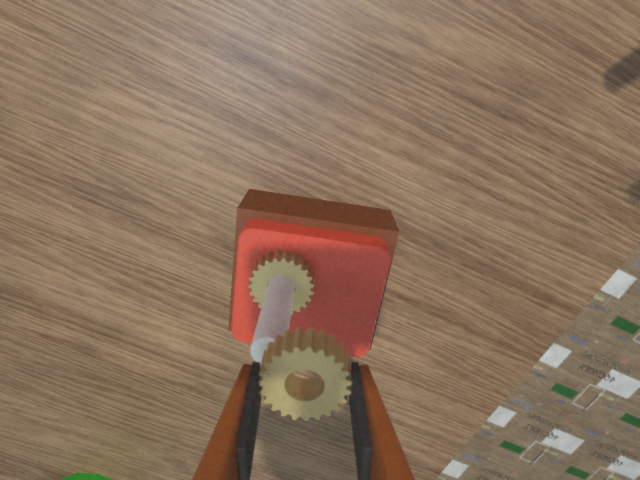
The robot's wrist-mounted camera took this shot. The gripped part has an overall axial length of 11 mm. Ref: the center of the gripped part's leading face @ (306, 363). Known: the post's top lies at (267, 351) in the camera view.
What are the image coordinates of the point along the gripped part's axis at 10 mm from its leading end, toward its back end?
(304, 383)
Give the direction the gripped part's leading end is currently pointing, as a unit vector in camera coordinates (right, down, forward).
[0.02, -0.39, 0.92]
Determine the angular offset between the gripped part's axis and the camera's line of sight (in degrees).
39.8°
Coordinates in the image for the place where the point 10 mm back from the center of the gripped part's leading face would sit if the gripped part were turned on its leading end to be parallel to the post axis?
(304, 384)
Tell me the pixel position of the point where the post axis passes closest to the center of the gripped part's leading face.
(265, 363)
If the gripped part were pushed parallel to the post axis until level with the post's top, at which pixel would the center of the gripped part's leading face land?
(307, 352)
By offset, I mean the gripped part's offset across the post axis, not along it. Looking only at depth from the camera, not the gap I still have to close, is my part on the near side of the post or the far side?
It's on the near side.
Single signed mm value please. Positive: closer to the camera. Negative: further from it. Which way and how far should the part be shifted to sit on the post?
-2.2
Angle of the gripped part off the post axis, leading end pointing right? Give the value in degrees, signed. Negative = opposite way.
0.0
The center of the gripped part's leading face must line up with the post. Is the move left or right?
left
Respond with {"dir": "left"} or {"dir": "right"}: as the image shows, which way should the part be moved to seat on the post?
{"dir": "left"}
